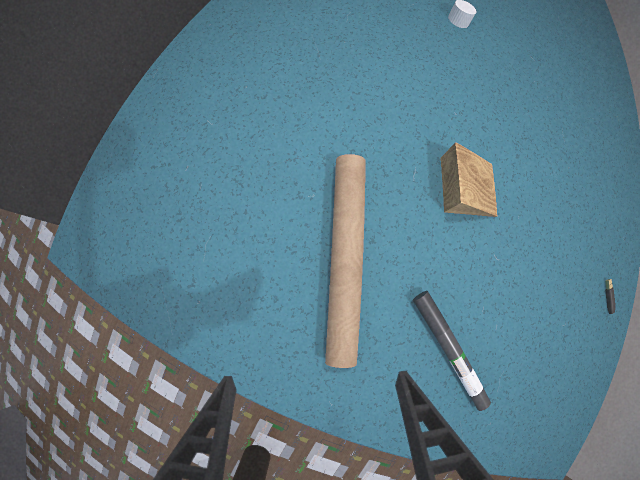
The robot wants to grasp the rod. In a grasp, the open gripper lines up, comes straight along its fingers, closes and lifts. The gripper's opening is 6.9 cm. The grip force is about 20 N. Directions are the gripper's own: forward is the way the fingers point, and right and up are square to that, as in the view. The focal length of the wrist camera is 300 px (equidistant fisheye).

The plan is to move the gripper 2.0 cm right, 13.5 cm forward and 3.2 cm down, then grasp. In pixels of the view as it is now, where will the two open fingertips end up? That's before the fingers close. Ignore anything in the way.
(294, 271) and (376, 269)

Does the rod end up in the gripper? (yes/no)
yes

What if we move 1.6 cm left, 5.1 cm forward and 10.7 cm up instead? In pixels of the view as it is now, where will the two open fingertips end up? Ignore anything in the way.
(189, 104) and (353, 95)

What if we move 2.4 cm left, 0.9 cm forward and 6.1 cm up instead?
(147, 247) and (345, 243)

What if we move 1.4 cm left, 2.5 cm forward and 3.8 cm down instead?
(231, 385) and (353, 384)

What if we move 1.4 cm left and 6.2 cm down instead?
(233, 440) and (353, 441)
